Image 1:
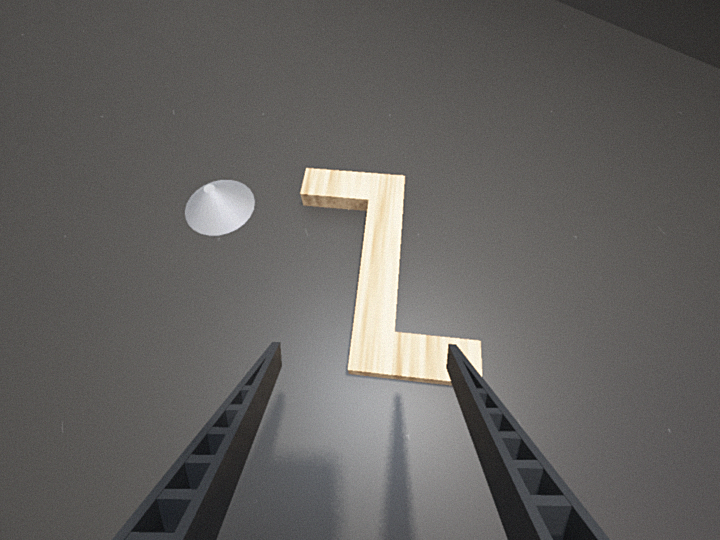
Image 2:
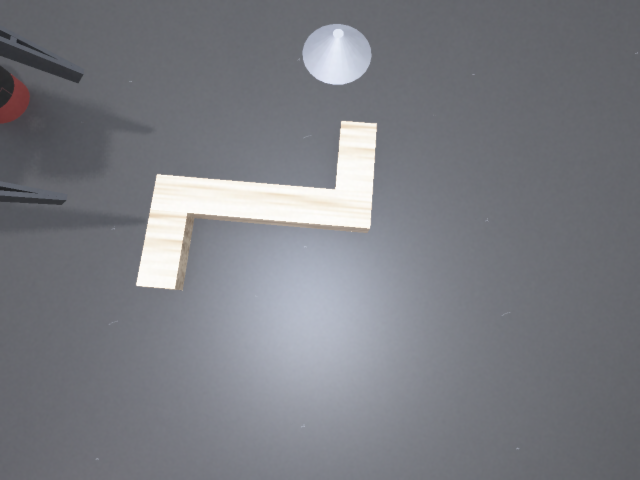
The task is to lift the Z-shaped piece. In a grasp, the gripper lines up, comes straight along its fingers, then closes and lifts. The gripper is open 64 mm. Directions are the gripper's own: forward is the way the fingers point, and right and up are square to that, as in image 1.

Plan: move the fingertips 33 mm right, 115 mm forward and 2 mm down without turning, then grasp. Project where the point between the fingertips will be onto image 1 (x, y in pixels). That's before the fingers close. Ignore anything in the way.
(410, 268)

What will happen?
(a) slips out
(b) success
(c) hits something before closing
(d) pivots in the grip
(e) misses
c

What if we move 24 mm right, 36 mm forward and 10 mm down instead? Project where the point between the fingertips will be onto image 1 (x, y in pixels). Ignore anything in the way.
(413, 334)

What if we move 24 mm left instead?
(301, 354)

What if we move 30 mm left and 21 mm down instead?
(289, 398)

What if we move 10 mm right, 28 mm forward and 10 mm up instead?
(385, 301)

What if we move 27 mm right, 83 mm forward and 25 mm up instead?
(410, 240)

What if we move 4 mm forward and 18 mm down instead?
(363, 387)

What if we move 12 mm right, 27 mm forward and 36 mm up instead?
(393, 248)

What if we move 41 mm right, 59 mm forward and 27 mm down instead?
(435, 340)
